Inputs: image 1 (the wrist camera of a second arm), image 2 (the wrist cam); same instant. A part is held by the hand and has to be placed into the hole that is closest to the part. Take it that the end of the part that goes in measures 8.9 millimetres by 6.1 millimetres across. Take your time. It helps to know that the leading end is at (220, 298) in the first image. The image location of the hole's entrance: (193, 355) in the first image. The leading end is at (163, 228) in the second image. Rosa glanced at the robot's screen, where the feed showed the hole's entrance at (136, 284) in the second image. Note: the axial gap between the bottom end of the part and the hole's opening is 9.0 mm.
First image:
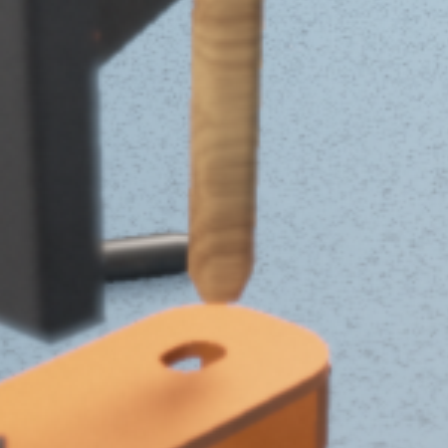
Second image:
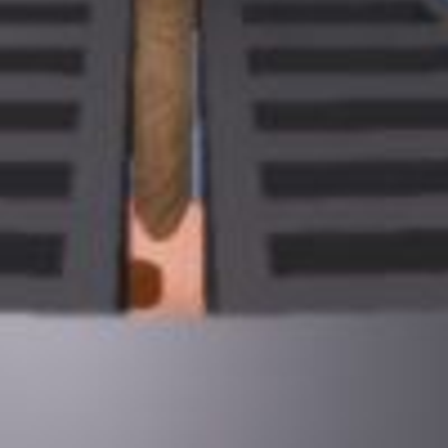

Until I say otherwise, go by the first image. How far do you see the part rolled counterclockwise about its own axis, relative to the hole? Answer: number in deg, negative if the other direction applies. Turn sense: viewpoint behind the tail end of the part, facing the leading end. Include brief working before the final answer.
Across its leading end, its midline runs from (201, 300) to (239, 296)
Matched to the hole, that would run from (206, 304) to (233, 293)
So it's rolled about 30° clockwise
So: -30
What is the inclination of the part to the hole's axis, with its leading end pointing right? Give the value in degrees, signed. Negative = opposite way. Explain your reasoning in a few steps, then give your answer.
Leading end at (220, 298)
30 mm back along its center line: (226, 73)
If it were straight, that would be at (221, 74)
The difference has a component of 5.2 px right
At about 8.13 px/mm, that's 5.2 / 8.13 = 0.6 mm
Its tail end leans asin(0.6 / 30) = 1° that way, so its leading end points left
So: -1
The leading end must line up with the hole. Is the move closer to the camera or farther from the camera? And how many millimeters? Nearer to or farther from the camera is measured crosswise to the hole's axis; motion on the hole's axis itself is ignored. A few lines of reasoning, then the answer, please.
The first image: leading end at (220, 298), hole at (193, 355)
The second image: leading end at (163, 228), hole at (136, 284)
Let g be the gap along the axis, d the offset away from the first image's camera, and s the offset to the right in the first image
s ≈ 3.6 mm
In the first image it looks 7.5 mm out along the axis: 0.9 g + 0.43 d = 7.5
In the second image it looks 3.6 mm across the axis (right is positive): -0.65 d + 0.76 s = 3.6
Solving: g = 9.0 mm, d = -1.3 mm
So: 1.3 mm farther
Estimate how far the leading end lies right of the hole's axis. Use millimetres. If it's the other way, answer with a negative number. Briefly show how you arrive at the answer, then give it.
Leading end at (220, 298), hole at (193, 355)
Gap along the axis ≈ 9.0 mm
Pushed straight in, it lands at (220, 360)
Its miss has a component of 26.8 px right
Scale that way ≈ 7.41 px/mm
Offset = 26.8 / 7.41 = 3.6 mm
So: 3.6
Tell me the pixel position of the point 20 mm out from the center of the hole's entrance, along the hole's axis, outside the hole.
(192, 215)
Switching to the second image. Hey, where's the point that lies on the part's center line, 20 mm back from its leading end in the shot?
(164, 106)
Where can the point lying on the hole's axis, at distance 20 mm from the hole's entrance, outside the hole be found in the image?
(133, 172)
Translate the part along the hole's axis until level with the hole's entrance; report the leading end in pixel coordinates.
(163, 277)
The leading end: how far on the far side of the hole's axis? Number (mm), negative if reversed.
1.3
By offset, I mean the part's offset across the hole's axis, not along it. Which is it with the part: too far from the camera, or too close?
Too far from the camera, 1.3 mm.
